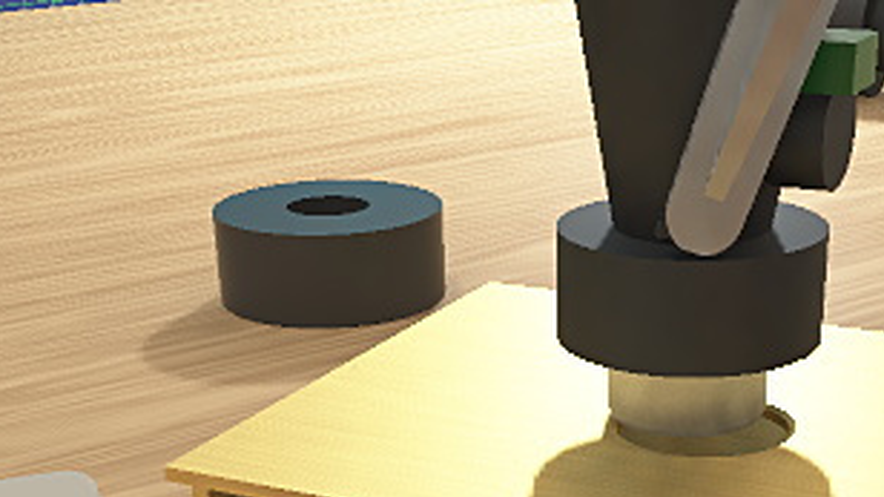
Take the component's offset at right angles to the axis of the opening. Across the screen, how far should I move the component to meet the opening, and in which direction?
3.0 mm to the right
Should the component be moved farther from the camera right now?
No
